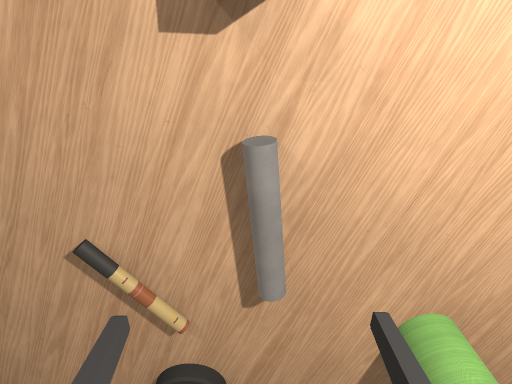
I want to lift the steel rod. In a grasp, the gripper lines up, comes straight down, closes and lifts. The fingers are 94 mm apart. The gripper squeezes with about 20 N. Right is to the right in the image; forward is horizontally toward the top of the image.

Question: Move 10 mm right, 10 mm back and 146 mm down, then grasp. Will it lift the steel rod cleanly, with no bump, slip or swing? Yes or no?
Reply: No

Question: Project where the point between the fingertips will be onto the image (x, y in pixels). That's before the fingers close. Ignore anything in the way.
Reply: [262, 185]

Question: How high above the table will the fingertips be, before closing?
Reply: 21 mm

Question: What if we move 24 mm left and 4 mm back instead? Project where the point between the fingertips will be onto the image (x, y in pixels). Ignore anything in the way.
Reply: [190, 329]

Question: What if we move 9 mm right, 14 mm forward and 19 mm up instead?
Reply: [278, 338]

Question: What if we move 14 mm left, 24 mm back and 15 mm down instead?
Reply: [221, 331]

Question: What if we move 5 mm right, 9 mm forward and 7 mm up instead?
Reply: [263, 318]

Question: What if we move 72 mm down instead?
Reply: [250, 222]

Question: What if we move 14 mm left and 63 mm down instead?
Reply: [225, 231]
